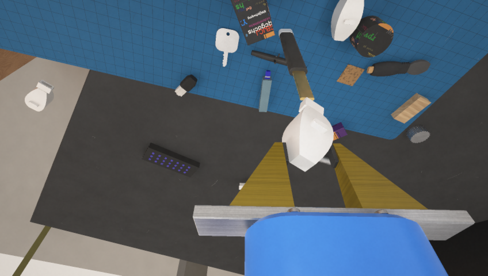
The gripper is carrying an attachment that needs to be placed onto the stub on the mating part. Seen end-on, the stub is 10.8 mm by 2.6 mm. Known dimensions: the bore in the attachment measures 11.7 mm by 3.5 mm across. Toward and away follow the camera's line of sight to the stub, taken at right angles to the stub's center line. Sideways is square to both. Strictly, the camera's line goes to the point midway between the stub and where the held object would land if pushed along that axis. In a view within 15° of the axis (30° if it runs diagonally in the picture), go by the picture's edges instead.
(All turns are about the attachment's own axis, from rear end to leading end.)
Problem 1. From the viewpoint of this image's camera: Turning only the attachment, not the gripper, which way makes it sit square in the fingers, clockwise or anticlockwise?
anticlockwise
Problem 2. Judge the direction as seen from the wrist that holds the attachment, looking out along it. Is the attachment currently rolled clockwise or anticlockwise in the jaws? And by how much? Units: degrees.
25.8° clockwise
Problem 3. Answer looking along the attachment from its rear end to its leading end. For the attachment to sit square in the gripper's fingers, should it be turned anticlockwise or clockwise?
anticlockwise
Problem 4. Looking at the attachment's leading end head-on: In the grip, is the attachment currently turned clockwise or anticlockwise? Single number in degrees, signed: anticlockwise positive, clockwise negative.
25.8
